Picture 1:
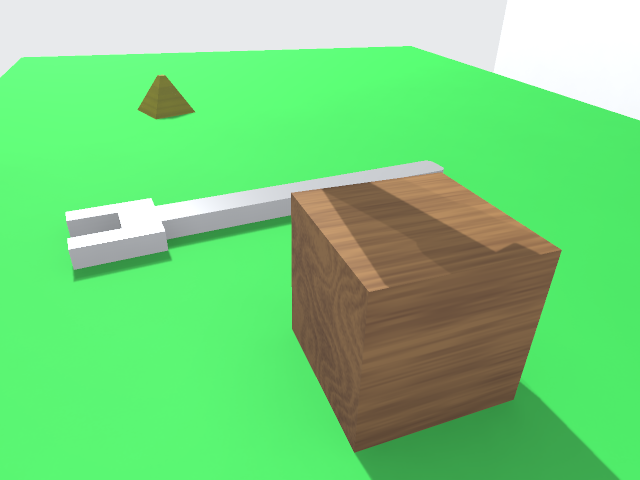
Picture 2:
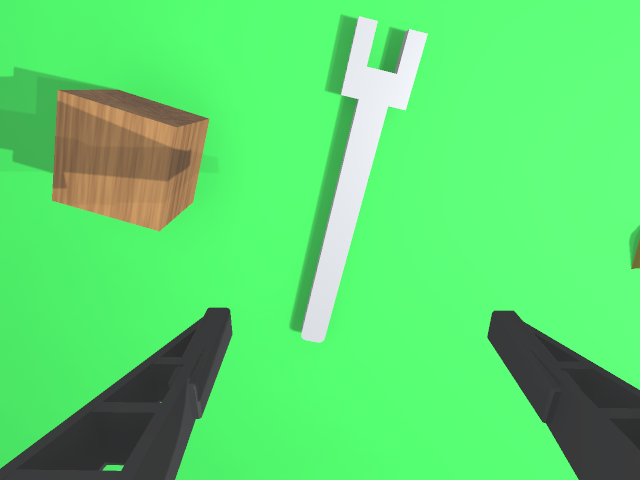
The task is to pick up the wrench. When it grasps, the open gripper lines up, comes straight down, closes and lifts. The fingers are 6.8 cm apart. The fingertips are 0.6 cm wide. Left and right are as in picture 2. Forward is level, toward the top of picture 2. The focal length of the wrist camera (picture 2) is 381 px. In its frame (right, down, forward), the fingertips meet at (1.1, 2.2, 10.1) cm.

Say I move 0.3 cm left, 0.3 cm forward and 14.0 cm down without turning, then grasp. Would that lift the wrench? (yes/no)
yes

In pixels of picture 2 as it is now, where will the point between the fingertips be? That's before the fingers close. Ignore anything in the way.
(335, 184)

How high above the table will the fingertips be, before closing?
0.4 cm

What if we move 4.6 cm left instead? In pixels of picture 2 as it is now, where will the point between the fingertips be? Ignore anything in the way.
(186, 321)

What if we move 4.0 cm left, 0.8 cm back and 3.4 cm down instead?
(238, 287)
